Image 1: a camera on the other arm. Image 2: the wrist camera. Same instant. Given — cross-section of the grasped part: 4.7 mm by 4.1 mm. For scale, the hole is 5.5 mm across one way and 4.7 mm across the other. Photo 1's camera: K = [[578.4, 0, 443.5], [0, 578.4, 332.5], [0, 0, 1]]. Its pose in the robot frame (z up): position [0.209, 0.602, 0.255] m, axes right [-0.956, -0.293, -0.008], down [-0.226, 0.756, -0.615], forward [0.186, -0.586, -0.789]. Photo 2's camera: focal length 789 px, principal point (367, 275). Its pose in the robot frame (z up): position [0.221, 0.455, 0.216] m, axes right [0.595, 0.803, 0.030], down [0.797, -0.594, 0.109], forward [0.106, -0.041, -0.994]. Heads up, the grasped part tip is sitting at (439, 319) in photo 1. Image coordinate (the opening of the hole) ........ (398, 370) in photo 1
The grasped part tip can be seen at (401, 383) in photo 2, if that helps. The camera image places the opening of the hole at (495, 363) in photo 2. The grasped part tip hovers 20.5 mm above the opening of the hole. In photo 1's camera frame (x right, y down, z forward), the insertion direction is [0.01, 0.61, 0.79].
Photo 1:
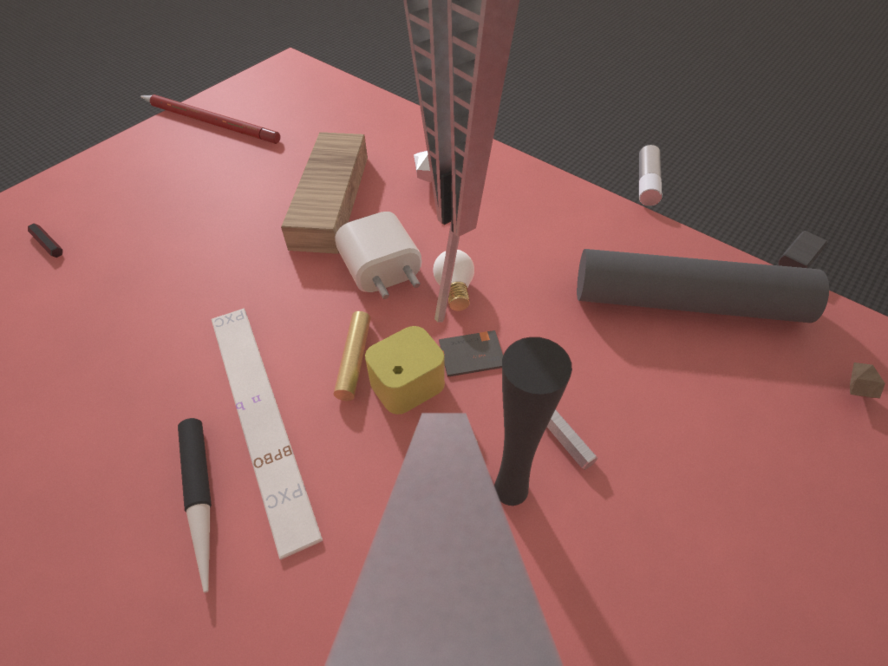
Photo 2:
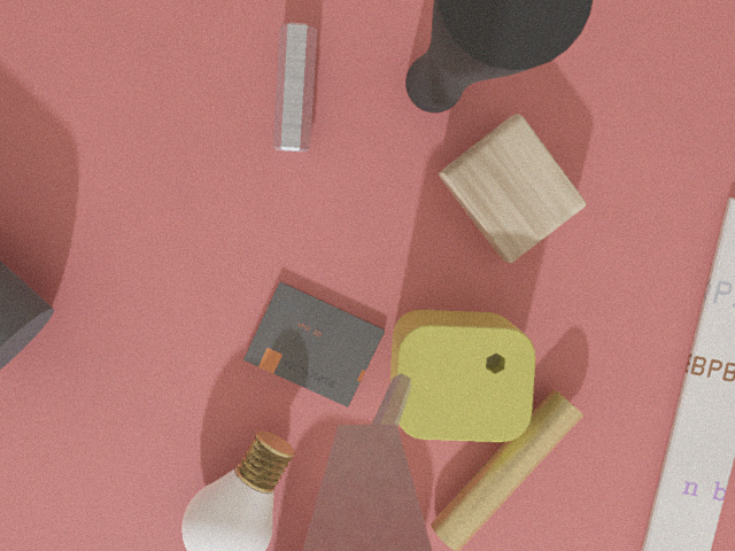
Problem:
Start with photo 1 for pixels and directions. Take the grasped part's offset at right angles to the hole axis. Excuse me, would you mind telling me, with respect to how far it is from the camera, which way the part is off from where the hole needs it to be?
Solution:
Too far from the camera
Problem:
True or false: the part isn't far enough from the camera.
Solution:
False
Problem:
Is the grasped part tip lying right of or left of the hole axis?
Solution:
Right
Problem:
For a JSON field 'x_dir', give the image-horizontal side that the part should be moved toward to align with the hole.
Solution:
left
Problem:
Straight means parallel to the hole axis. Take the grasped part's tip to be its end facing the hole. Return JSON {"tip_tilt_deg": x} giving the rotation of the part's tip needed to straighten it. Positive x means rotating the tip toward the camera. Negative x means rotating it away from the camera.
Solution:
{"tip_tilt_deg": -5}
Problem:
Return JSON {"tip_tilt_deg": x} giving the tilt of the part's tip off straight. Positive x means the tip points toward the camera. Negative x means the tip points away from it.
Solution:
{"tip_tilt_deg": 5}
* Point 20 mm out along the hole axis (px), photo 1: (394, 345)
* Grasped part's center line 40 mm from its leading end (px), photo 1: (451, 252)
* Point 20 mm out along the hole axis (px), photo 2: (512, 383)
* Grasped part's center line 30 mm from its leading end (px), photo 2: (386, 422)
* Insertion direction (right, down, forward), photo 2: [-0.03, -0.11, 0.99]
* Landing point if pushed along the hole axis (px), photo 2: (395, 362)
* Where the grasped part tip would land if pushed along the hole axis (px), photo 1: (440, 345)
